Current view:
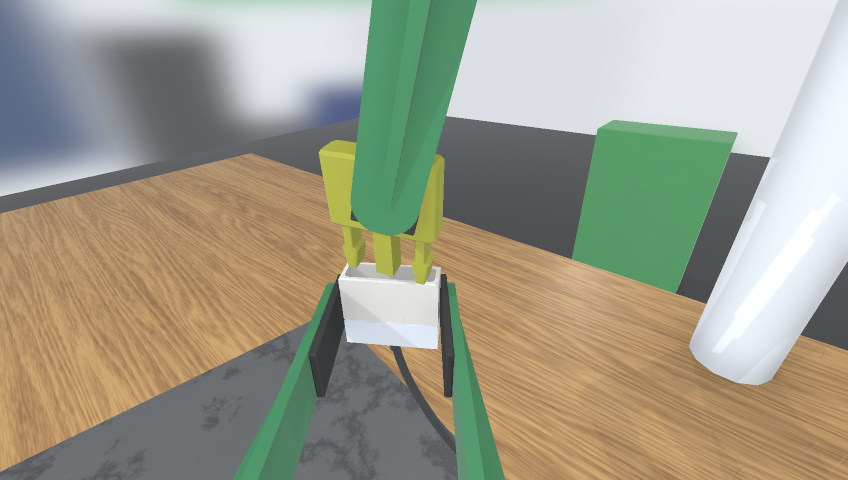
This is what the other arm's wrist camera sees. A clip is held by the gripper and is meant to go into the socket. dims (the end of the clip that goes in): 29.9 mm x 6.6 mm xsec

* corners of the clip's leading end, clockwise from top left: (357, 254), (431, 271), (424, 285), (348, 266)
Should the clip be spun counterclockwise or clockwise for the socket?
Counterclockwise
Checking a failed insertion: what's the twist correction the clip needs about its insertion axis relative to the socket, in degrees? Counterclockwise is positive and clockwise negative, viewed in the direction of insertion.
13.4°
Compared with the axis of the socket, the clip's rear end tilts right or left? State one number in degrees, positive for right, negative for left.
-0.7
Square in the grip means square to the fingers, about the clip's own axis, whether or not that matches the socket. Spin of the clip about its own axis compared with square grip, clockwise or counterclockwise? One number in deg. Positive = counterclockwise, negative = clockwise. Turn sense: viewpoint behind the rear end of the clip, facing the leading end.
-13.4
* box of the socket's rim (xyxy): [343, 263, 436, 282]
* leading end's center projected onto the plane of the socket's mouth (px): (389, 282)
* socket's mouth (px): (390, 272)
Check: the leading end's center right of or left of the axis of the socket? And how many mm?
left, 0.5 mm
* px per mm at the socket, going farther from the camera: 1.6
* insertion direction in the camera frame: [0.00, 0.87, 0.49]
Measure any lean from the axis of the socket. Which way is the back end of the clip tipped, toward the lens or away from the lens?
Toward the lens
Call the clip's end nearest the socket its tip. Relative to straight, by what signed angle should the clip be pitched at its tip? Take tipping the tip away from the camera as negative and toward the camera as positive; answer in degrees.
+6.7°
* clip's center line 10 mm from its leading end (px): (387, 244)
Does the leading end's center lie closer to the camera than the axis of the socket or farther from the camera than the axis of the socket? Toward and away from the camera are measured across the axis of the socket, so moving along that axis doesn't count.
closer
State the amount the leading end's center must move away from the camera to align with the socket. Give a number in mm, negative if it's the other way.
5.8
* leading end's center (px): (389, 269)
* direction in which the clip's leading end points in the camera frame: [0.00, 0.81, 0.59]
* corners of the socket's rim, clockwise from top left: (350, 263), (436, 268), (434, 282), (343, 276)
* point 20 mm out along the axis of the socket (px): (387, 221)
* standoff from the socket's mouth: 5.3 mm
